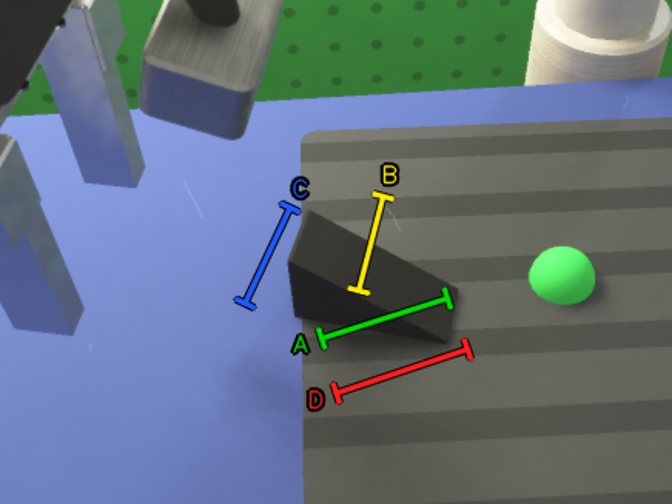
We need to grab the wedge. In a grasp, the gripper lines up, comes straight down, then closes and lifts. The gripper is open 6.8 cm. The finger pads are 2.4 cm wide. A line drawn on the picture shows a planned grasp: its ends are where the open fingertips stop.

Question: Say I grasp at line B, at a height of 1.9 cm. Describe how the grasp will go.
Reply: A finger hits the wedge on the way in.
